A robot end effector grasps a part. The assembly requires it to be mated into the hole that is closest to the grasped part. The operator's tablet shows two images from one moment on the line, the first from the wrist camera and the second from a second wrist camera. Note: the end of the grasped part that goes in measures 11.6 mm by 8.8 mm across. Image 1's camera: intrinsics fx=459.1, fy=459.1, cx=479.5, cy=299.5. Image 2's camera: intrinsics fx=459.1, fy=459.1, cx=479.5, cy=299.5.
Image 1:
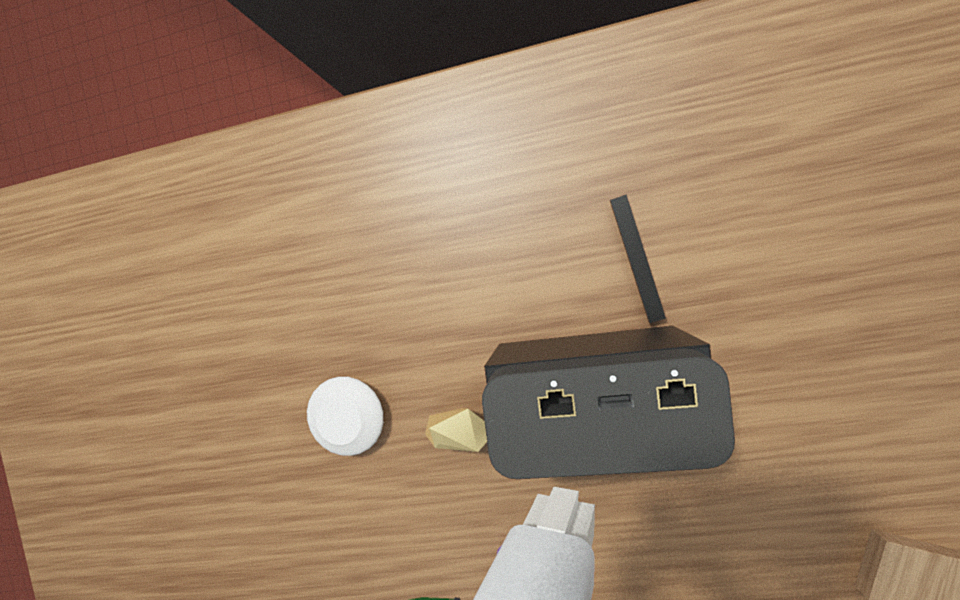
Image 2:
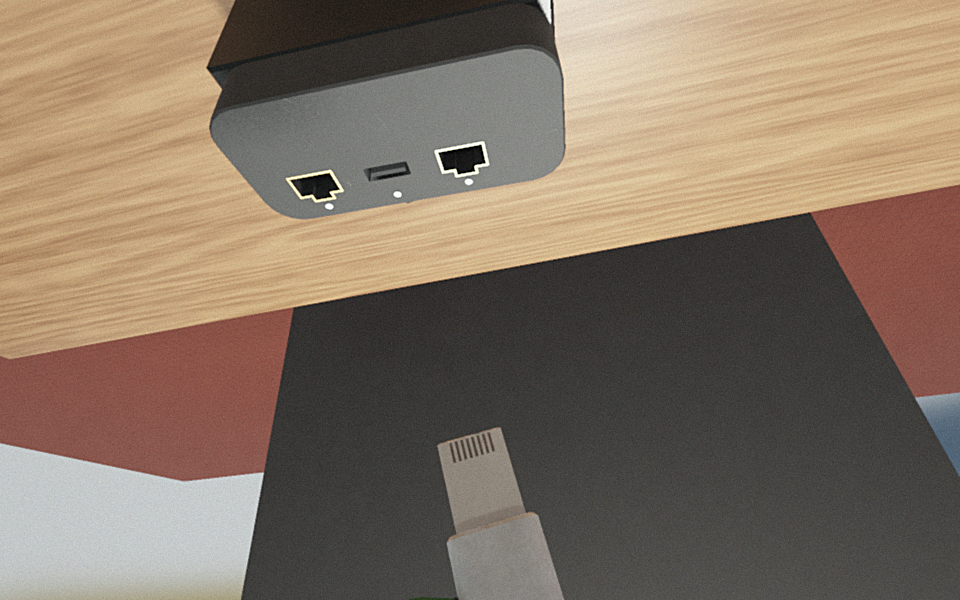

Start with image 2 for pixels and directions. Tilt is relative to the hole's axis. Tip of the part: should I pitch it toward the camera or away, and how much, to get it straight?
Toward, 2°
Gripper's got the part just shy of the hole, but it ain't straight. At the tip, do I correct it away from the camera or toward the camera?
Toward
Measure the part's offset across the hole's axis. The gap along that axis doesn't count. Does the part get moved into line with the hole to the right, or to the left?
right
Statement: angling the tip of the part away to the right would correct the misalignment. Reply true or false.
true
